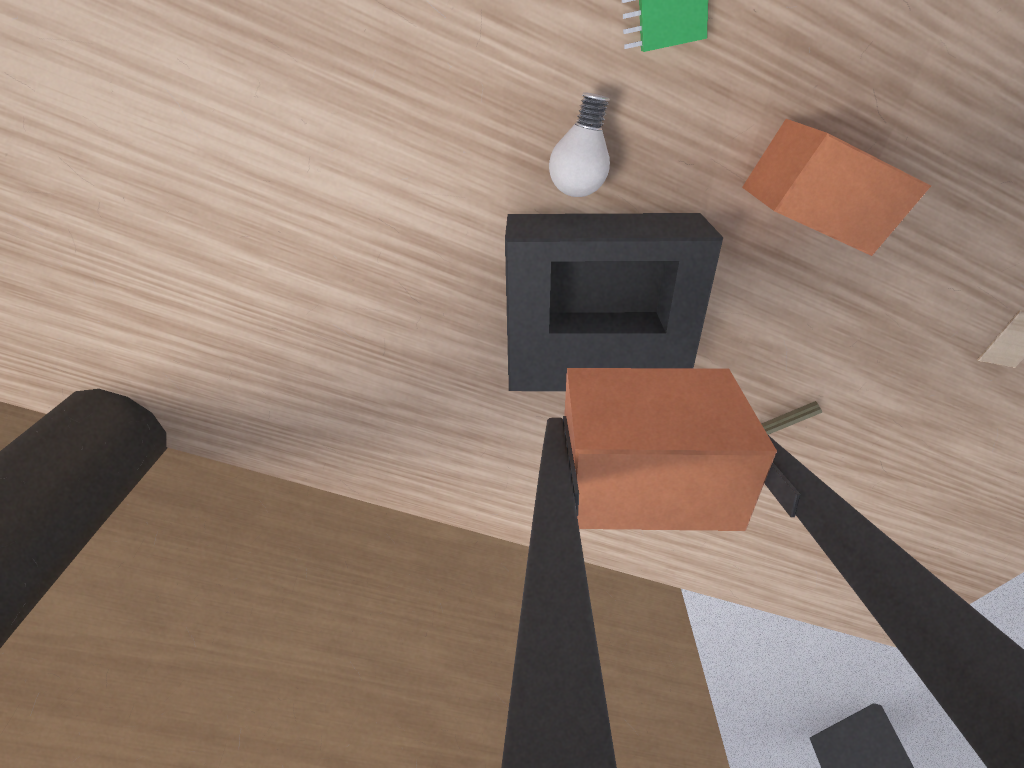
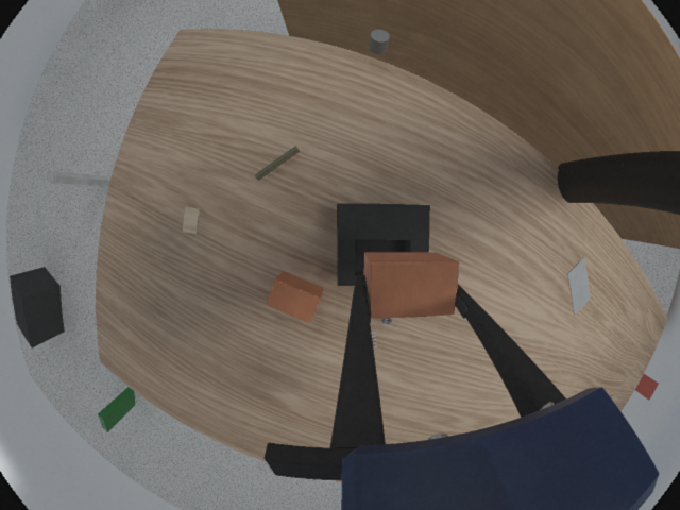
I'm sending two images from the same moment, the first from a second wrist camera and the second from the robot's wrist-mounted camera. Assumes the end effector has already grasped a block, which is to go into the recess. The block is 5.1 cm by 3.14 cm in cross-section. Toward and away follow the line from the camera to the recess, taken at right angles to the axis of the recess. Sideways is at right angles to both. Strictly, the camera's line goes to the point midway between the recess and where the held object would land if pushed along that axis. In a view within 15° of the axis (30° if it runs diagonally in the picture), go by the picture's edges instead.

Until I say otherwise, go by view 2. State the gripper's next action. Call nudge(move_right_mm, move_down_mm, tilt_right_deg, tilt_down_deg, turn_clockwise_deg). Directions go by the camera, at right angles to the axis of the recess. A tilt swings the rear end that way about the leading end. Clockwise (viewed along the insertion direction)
nudge(-0.5, 1.3, 0, 0, 0)
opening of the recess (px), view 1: x=611, y=299
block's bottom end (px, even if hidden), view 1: x=640, y=405
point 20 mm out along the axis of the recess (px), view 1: x=617, y=319
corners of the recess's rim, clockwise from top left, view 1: x=551, y=261, x=679, y=260, x=666, y=333, x=548, y=333
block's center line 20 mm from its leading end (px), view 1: x=652, y=446
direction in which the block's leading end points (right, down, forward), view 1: [0.03, -0.57, 0.82]
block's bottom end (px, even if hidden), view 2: x=400, y=274
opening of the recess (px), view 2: x=382, y=258
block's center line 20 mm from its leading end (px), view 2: x=407, y=282
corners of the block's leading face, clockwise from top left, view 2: x=365, y=253, x=434, y=253, x=432, y=294, x=364, y=295
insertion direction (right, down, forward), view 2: [0.02, -0.15, 0.99]
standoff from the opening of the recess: 78.1 mm
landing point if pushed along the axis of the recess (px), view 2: x=383, y=256
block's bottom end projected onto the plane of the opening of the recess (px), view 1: x=609, y=301
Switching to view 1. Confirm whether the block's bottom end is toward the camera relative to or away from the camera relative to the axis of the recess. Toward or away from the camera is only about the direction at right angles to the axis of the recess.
away
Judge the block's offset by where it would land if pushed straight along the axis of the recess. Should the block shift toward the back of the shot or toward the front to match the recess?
Toward the front
